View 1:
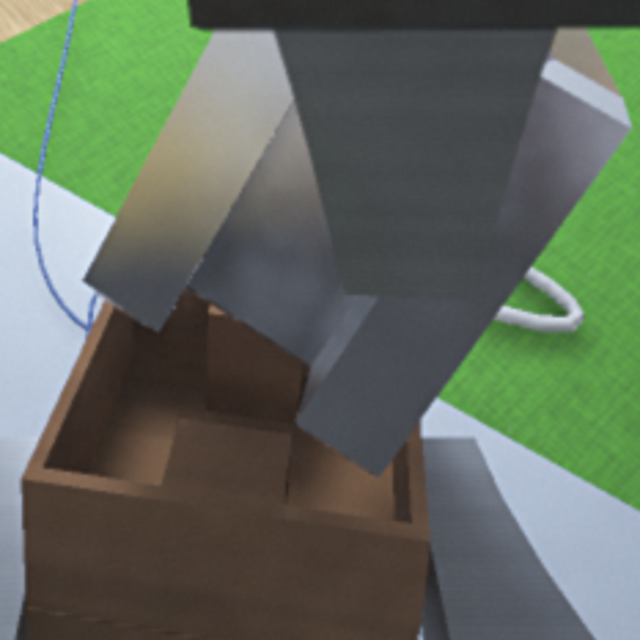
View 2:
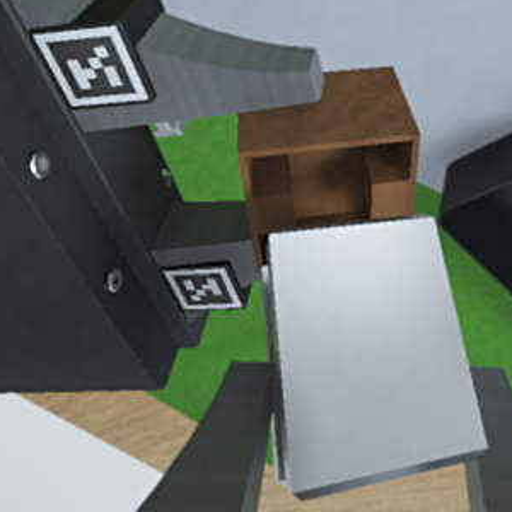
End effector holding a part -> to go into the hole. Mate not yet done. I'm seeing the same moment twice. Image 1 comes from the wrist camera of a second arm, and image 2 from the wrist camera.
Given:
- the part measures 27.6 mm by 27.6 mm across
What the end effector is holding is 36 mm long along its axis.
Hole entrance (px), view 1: (246, 368)
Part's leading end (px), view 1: (259, 297)
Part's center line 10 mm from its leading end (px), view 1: (309, 215)
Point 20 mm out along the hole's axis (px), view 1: (254, 180)
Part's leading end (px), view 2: (339, 242)
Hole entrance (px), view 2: (333, 207)
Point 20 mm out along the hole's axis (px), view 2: (348, 295)
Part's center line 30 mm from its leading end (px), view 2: (366, 429)
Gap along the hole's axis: 8.0 mm
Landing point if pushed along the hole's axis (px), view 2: (333, 211)
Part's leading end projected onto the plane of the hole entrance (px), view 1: (255, 369)

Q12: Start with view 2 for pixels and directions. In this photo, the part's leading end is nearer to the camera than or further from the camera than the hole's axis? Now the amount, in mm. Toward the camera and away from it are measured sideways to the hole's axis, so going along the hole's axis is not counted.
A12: Further, 0.9 mm

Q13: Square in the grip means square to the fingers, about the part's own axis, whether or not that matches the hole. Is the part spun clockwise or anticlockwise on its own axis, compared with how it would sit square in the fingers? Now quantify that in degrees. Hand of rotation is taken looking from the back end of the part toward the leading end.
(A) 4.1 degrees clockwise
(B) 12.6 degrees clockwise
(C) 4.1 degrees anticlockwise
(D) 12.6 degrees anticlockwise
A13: B

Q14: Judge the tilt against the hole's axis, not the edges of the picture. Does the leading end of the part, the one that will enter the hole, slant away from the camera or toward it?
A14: toward

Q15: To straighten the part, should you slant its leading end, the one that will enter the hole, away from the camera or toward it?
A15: away

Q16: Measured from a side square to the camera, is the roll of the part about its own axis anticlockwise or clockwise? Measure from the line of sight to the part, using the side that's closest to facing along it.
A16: Clockwise

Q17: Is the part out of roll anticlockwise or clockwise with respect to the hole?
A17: Clockwise
